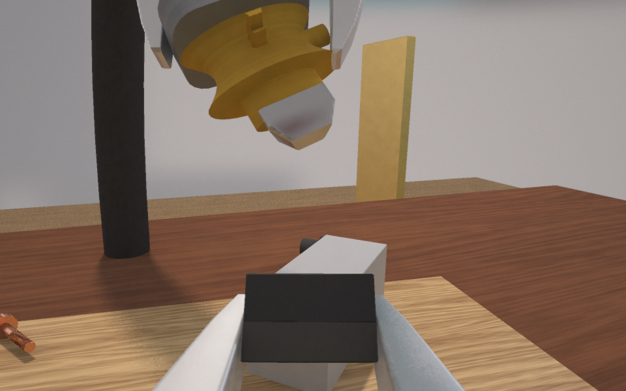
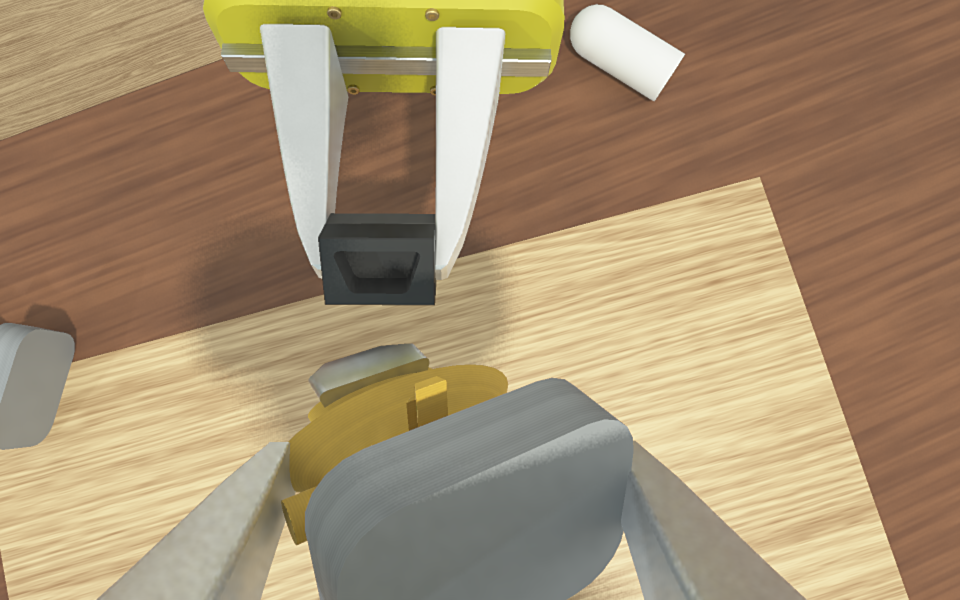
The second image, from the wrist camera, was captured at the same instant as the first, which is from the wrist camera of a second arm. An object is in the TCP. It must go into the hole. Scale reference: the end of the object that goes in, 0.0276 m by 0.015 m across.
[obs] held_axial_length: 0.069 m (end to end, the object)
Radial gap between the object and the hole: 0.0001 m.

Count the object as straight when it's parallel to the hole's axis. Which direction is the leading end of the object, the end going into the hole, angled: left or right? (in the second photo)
left
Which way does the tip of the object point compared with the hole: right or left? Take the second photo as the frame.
Left
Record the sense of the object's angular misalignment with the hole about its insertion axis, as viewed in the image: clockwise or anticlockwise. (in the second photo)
anticlockwise
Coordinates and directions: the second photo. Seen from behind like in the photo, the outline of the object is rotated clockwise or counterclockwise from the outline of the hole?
counterclockwise
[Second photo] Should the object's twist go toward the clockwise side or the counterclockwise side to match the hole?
clockwise
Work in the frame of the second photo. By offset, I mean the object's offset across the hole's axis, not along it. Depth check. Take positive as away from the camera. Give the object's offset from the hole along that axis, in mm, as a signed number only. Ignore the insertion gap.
+3
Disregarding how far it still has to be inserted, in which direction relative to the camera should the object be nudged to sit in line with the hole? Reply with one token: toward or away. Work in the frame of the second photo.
toward
